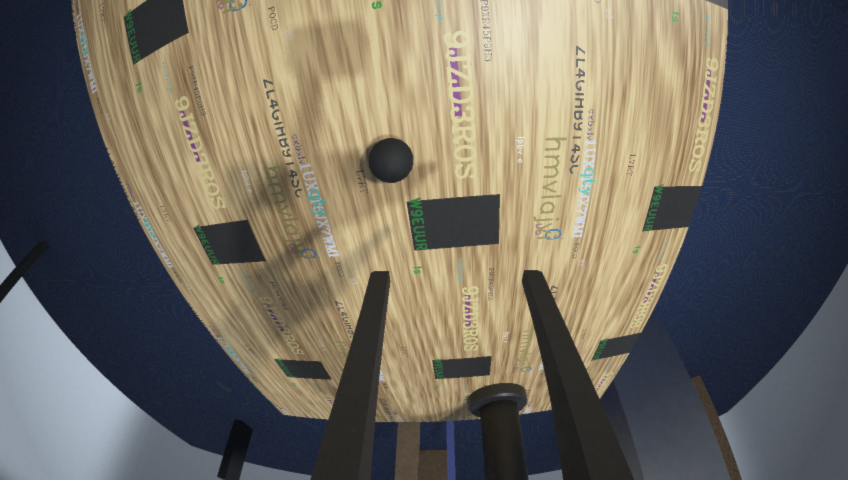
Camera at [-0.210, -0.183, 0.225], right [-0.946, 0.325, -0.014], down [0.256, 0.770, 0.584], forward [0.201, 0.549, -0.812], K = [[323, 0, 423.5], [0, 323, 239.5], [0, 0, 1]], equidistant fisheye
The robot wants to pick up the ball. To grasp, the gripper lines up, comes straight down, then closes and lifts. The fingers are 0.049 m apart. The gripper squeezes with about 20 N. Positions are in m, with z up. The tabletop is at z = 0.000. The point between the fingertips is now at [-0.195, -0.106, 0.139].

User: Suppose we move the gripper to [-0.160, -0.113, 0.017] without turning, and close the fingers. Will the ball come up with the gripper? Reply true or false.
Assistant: true

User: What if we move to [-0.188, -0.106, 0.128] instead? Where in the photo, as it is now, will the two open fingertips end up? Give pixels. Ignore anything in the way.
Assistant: [375, 262] and [499, 262]

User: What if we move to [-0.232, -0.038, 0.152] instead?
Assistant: [521, 378] and [611, 367]

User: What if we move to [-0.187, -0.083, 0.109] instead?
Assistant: [398, 273] and [499, 272]

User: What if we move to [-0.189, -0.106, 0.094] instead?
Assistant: [387, 216] and [489, 216]
